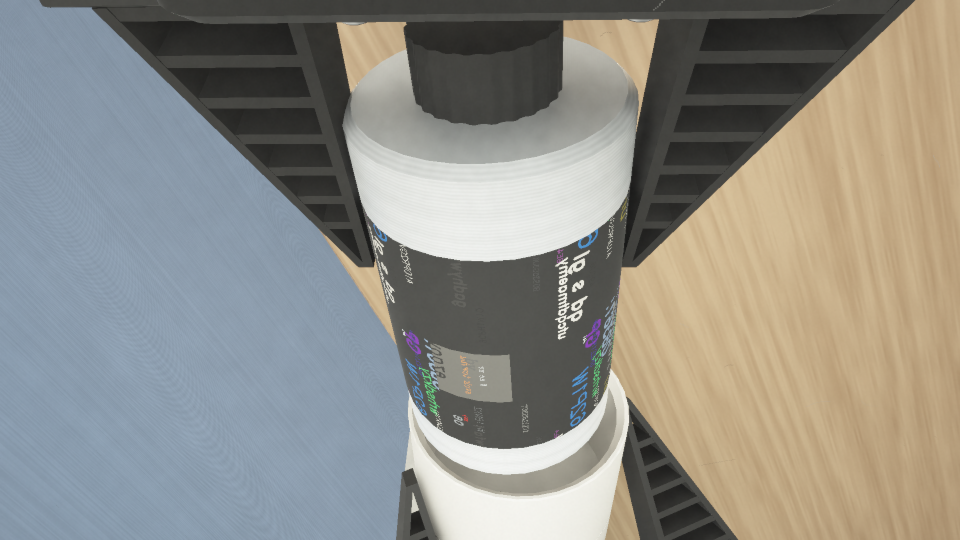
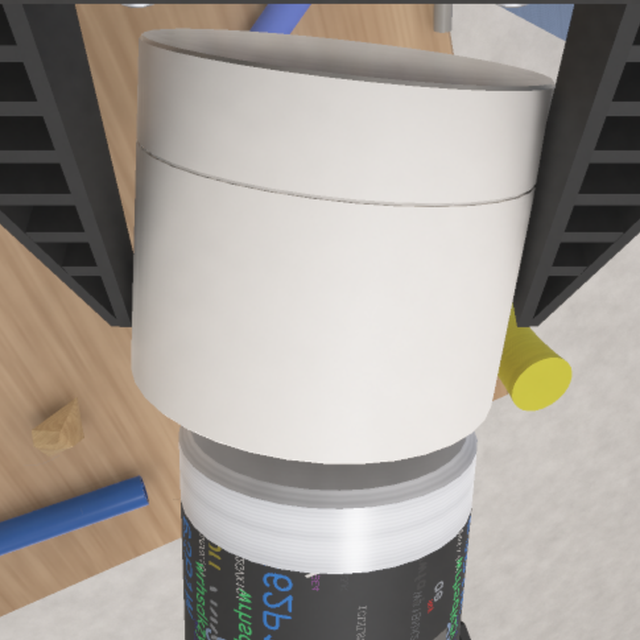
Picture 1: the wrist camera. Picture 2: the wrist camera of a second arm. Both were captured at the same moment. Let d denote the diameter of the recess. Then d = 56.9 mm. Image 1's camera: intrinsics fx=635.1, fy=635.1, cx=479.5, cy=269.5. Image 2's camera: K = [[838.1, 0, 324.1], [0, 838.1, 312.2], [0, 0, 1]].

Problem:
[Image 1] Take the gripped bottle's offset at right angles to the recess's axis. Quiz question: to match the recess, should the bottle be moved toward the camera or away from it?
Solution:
Away from it
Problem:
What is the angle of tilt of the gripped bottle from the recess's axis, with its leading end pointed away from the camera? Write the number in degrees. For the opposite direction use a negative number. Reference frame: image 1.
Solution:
5
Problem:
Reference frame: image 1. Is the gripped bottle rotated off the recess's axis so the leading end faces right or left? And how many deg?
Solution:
Right, 3°
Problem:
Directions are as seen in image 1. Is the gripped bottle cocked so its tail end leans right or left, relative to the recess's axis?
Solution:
Left
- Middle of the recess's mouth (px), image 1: (517, 401)
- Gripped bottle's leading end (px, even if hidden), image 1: (508, 389)
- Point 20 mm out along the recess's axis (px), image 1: (519, 352)
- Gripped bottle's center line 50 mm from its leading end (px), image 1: (499, 254)
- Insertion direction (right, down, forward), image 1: [0.02, 0.78, 0.62]
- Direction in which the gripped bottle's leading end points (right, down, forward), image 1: [0.07, 0.73, 0.68]
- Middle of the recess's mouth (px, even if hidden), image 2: (313, 368)
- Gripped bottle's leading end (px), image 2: (328, 418)
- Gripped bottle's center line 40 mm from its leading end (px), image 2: (322, 603)
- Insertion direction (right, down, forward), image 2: [0.11, -0.92, -0.37]
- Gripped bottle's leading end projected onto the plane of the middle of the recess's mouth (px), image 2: (333, 375)
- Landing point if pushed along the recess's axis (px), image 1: (508, 409)
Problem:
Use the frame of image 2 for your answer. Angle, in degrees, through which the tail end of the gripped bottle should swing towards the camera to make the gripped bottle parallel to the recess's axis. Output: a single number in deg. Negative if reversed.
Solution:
-3
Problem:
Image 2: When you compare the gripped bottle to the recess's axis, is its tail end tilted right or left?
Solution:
Right
